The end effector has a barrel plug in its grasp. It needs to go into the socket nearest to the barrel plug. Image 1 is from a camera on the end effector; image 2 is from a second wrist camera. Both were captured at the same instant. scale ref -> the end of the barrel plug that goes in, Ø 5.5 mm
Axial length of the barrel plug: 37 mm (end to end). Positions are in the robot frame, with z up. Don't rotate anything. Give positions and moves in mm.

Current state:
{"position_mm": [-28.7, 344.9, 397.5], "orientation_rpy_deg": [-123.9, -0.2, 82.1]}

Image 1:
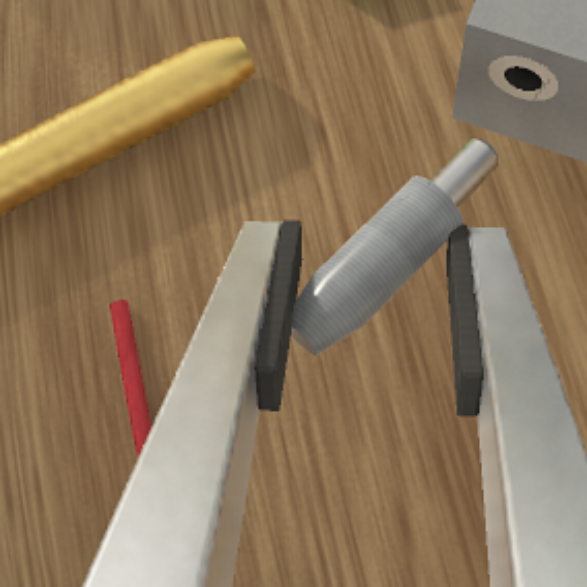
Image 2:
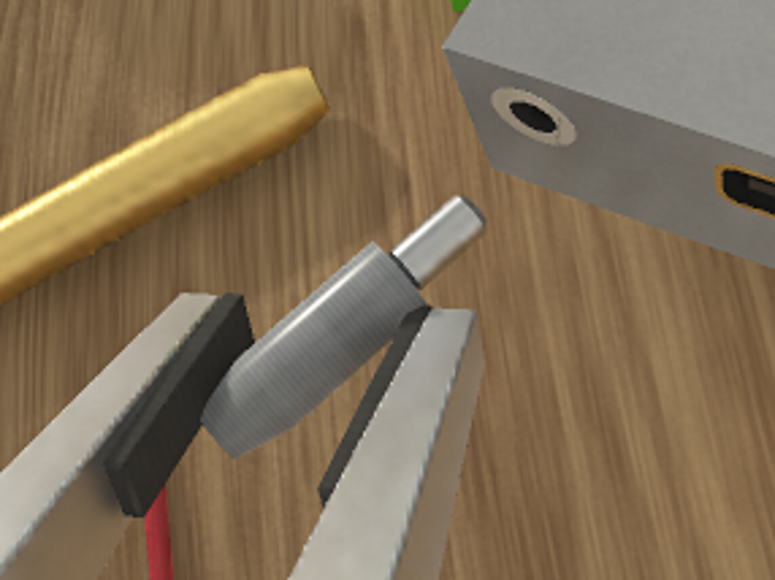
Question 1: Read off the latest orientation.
[-123.9, -0.2, 82.1]
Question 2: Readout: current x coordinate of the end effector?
-28.7 mm
